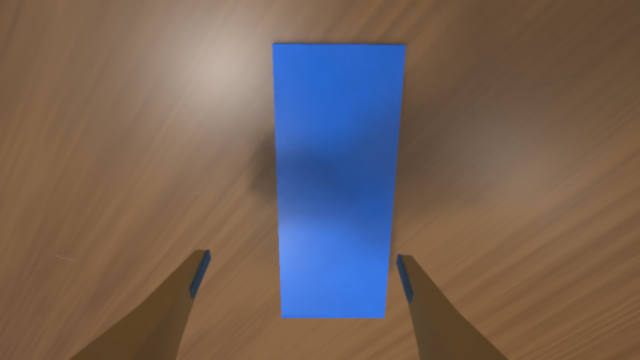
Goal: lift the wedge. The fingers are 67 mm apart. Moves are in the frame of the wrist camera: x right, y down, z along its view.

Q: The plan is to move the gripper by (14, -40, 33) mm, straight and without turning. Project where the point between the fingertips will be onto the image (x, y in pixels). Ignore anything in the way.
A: (338, 153)

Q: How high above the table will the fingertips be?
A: -11 mm

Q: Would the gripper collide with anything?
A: Yes.

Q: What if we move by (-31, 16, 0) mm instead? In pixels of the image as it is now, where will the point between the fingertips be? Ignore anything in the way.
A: (217, 300)

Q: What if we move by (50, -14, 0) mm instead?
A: (443, 217)
